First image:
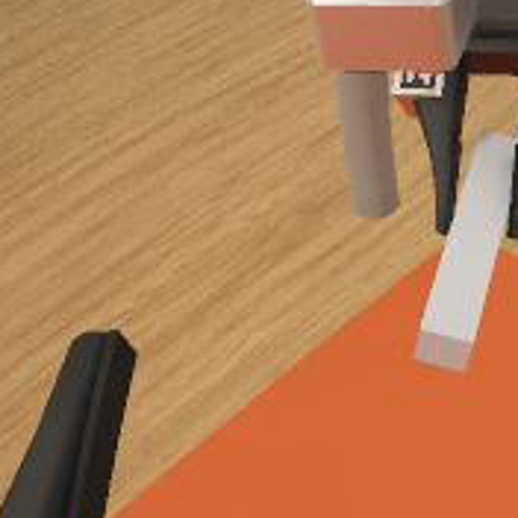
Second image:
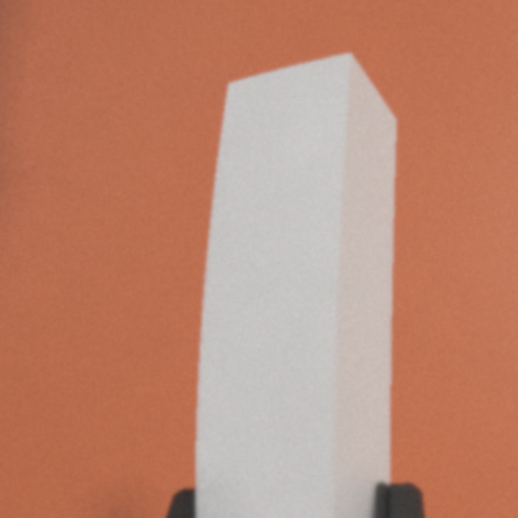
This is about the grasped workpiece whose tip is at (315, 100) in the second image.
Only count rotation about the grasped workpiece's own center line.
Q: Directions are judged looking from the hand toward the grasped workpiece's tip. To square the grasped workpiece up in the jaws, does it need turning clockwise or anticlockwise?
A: clockwise
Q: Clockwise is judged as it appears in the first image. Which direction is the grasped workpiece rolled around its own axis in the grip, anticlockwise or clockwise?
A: clockwise
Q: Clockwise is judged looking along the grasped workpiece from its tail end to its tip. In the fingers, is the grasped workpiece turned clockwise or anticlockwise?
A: anticlockwise
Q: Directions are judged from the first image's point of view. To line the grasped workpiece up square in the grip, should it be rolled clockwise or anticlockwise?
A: anticlockwise
